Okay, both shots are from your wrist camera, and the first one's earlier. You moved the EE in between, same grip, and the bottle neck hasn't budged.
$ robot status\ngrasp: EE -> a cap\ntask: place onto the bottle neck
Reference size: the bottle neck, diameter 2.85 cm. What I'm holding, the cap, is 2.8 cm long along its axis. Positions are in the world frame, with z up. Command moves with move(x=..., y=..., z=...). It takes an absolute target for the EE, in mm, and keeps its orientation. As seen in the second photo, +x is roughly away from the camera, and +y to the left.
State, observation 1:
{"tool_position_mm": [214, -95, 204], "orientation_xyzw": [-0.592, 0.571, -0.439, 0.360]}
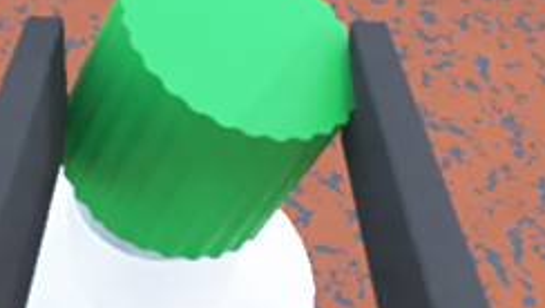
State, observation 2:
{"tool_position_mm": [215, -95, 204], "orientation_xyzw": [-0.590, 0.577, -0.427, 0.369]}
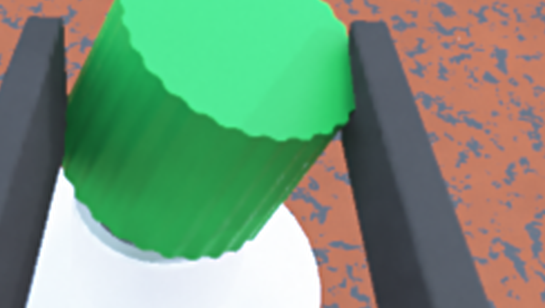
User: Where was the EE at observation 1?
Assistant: [214, -95, 204]

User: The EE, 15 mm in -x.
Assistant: move(x=200, y=-95, z=204)
